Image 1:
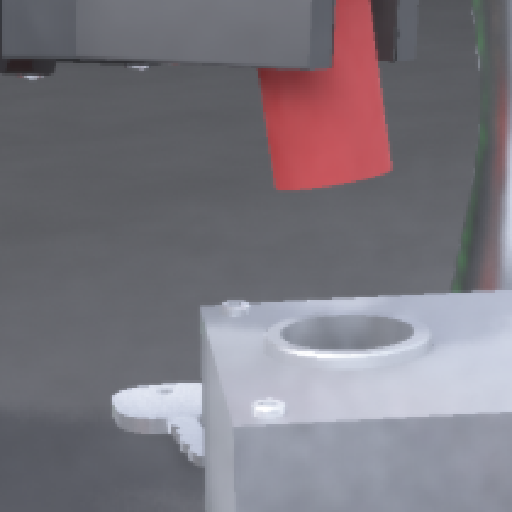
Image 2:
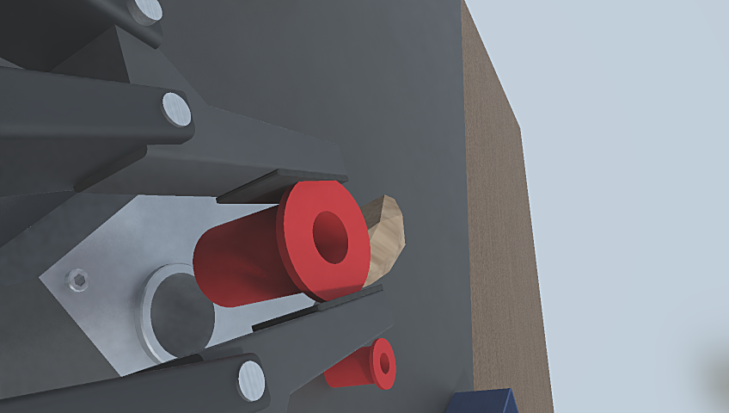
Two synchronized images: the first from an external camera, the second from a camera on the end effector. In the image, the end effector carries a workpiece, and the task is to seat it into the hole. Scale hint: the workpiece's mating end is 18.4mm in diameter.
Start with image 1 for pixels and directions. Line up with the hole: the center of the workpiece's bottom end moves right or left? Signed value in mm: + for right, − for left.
+2
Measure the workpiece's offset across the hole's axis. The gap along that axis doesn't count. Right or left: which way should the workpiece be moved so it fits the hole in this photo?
right
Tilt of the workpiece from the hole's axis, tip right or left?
Right
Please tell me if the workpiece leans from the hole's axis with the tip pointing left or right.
Right
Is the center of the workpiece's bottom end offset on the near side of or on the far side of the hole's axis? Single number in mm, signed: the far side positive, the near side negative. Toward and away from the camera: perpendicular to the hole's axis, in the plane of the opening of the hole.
+11
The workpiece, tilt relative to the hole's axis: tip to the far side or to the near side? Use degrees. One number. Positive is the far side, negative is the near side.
-5
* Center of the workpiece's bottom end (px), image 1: (333, 178)
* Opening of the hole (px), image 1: (347, 332)
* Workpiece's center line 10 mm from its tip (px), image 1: (324, 114)
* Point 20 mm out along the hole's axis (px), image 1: (346, 204)
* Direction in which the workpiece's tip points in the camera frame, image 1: [0.17, 0.94, 0.30]
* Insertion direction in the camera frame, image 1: [0.05, 0.92, 0.39]
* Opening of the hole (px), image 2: (184, 314)
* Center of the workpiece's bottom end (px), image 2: (228, 265)
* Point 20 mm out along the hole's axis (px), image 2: (247, 302)
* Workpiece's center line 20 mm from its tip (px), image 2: (292, 248)
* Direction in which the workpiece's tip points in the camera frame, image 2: [-0.79, 0.24, 0.57]
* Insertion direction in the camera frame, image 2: [-0.87, 0.23, 0.43]
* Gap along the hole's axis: 22 mm
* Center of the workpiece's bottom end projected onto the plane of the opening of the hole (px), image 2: (158, 282)
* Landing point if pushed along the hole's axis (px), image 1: (333, 314)
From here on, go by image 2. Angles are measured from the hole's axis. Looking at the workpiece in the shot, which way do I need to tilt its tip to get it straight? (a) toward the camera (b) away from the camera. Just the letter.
a
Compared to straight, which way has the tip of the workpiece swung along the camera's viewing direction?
Away from the camera
